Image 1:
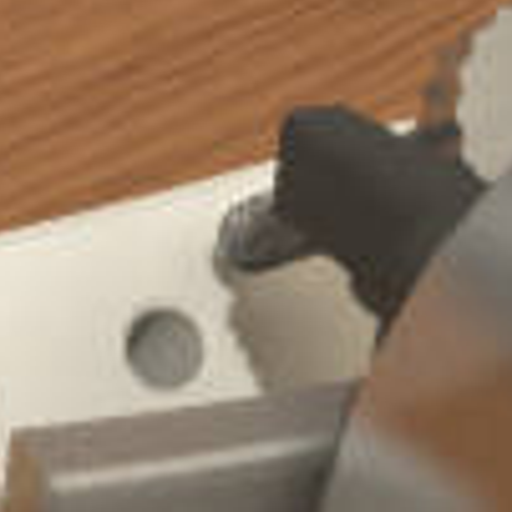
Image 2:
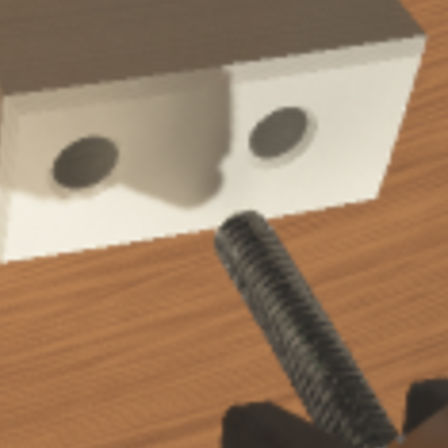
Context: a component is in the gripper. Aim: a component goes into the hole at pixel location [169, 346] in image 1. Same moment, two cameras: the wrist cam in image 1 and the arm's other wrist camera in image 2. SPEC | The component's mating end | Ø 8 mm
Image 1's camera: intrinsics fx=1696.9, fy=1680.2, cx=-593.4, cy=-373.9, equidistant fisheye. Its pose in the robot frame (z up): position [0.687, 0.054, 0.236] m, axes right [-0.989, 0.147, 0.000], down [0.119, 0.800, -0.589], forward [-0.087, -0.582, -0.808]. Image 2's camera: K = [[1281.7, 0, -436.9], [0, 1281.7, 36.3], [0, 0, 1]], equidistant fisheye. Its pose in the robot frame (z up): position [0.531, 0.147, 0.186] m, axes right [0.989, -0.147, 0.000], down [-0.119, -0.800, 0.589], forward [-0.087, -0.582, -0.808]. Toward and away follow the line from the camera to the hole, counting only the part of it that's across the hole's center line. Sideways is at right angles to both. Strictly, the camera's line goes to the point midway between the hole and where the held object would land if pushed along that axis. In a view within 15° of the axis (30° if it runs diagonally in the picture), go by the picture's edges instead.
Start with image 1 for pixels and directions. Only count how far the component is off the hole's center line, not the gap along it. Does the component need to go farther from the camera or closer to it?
Closer to the camera, by 10 mm.

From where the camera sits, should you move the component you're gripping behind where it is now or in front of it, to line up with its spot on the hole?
In front

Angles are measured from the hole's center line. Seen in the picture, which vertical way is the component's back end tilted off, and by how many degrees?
Down, 7°

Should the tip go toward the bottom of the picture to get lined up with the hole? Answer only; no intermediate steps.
Yes

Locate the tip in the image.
(249, 237)

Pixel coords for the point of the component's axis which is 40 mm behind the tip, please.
(478, 150)

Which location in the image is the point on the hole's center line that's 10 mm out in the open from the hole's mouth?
(210, 323)

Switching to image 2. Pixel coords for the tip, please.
(239, 232)

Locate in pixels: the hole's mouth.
(281, 138)

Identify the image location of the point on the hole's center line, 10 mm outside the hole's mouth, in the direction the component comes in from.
(312, 190)

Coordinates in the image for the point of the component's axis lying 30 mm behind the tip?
(336, 394)

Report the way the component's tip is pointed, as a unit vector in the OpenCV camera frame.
[0.03, -0.48, 0.88]

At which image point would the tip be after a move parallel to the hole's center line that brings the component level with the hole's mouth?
(216, 189)

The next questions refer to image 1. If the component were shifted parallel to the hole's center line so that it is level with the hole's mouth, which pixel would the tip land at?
(216, 259)
